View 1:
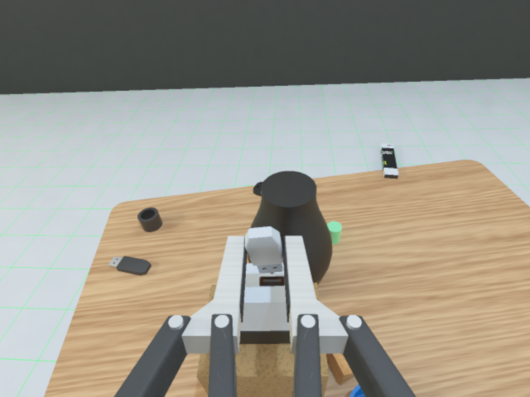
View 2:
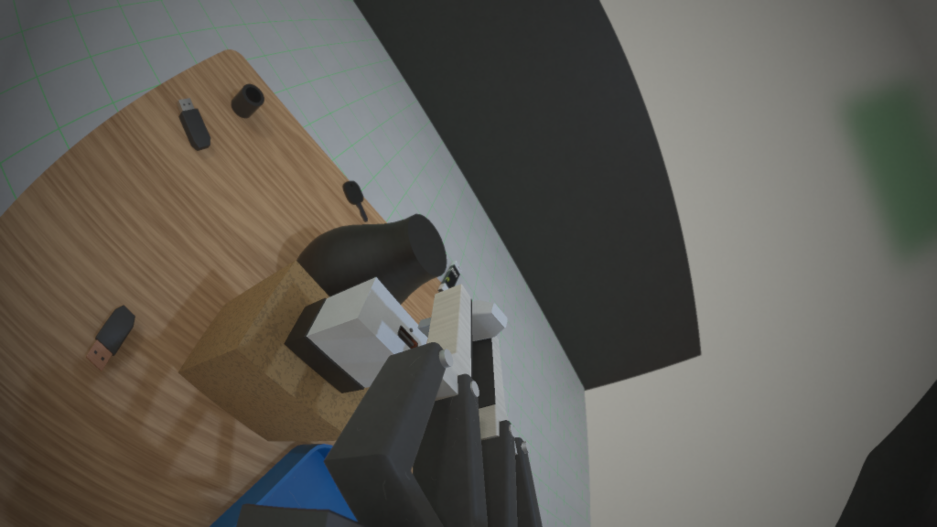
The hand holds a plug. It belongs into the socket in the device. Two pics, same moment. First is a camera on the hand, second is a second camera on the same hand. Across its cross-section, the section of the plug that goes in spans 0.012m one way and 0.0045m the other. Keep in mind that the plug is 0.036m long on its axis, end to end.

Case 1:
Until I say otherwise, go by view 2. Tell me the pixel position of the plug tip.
(427, 332)
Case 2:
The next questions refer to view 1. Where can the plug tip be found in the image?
(271, 268)
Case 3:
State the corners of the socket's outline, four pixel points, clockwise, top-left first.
(260, 277), (283, 276), (284, 285), (259, 285)
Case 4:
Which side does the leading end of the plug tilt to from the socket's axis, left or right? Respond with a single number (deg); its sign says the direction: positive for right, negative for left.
+5.3
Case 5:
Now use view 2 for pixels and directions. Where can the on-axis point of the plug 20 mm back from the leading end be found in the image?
(464, 323)
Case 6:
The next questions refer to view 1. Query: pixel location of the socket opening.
(272, 281)
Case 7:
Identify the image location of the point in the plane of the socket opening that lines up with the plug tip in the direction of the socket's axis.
(271, 279)
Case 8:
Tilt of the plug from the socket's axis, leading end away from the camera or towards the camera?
Away
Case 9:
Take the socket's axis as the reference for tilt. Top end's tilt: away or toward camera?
toward
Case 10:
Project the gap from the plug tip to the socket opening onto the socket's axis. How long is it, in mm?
10 mm
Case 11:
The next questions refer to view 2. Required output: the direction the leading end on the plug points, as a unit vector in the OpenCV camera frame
[-0.78, 0.28, 0.55]
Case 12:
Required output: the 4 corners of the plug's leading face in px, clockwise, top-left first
(420, 319), (438, 336), (434, 344), (416, 328)
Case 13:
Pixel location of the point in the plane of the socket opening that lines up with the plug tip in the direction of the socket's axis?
(408, 338)
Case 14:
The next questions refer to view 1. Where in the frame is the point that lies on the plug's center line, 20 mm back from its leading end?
(265, 250)
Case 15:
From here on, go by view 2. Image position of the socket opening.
(408, 339)
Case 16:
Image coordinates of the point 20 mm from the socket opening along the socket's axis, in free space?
(446, 328)
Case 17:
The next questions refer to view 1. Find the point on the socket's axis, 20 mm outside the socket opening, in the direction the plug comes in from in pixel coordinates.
(270, 258)
